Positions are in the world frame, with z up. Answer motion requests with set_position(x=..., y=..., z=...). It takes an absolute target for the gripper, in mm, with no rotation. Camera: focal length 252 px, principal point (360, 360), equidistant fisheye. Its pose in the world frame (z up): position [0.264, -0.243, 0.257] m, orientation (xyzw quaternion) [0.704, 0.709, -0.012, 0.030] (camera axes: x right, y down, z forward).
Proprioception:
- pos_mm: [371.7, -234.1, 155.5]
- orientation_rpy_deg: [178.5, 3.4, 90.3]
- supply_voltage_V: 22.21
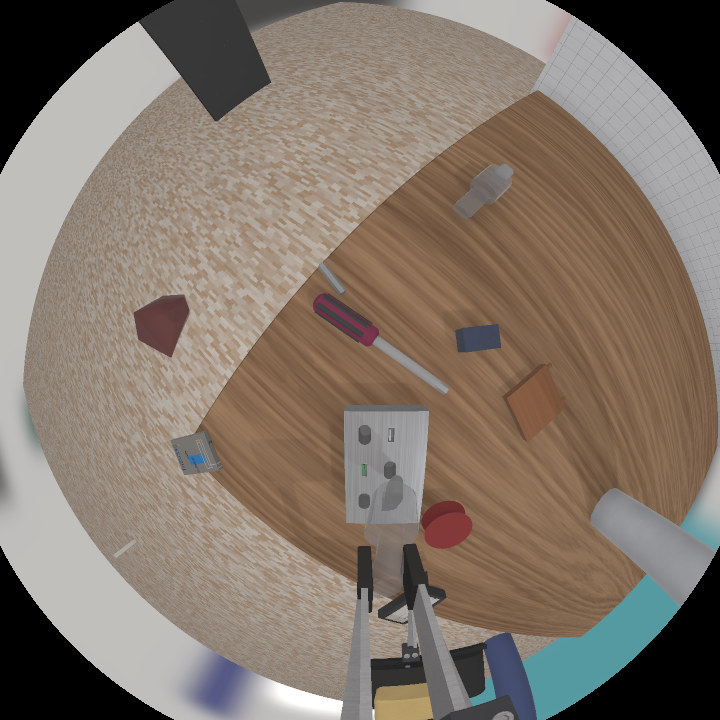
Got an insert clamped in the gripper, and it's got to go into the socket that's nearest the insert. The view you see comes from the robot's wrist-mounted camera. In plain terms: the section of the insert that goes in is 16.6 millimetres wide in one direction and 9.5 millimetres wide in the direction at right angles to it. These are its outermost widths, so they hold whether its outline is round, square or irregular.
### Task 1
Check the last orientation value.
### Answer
[178.5, 3.4, 90.3]
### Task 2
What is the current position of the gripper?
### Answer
[371.7, -234.1, 155.5]
